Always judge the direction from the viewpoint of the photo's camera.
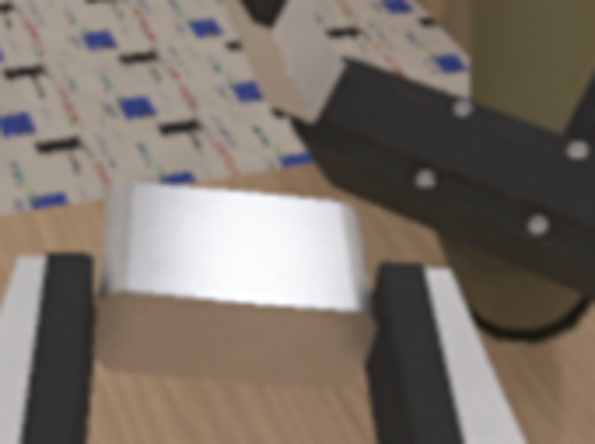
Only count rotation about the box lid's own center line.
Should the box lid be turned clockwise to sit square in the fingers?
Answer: no
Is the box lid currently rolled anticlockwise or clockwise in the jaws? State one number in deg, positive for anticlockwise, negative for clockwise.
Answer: -5
